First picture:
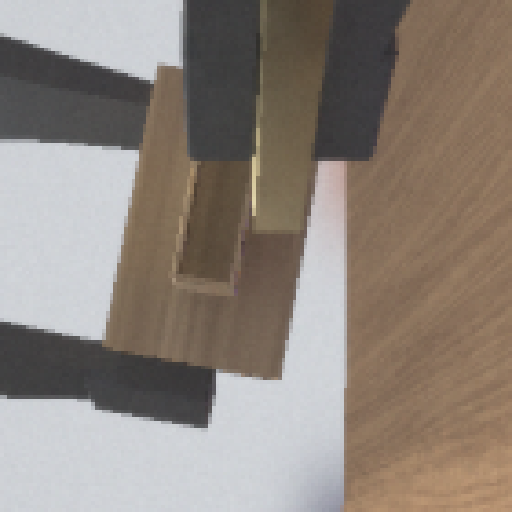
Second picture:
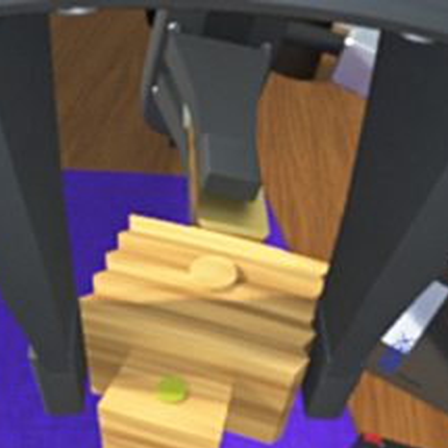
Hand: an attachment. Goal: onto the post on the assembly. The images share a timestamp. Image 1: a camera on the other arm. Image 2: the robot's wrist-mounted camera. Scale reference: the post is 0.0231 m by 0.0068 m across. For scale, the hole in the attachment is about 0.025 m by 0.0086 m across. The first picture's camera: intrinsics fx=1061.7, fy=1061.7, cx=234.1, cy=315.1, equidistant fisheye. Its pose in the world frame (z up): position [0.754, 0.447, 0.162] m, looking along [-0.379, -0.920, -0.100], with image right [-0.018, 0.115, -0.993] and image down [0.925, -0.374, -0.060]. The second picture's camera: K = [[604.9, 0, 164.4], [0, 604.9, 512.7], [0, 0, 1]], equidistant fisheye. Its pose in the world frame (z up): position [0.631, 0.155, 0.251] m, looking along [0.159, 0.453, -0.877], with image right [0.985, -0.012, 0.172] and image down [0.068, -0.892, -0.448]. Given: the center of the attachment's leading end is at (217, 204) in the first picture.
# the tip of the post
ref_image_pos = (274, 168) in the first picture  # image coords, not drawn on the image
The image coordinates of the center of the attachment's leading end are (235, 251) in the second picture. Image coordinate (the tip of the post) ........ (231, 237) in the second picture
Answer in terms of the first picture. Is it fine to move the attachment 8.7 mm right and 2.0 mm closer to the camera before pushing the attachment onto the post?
No. Tilt the attachment's rear end 18° closer to the camera, pivoting on its leading end. Turn it 11° clockwise, as seen from its rear end. Then make that move, and slide it straight on.
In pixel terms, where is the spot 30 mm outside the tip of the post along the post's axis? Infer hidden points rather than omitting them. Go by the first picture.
(266, 254)
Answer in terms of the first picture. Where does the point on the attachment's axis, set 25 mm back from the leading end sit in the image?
(218, 227)
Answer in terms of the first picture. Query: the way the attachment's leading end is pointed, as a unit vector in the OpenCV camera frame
[0.01, -0.07, -1.00]
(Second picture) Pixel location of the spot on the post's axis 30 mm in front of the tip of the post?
(237, 308)
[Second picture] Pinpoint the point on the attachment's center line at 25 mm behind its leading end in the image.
(211, 310)
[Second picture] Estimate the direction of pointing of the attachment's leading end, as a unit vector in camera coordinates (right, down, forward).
[0.31, -0.87, 0.39]
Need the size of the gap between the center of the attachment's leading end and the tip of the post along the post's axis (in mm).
16.0
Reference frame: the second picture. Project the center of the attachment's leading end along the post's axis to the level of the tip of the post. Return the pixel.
(231, 215)
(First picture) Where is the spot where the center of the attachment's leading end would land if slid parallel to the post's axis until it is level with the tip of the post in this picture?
(216, 155)
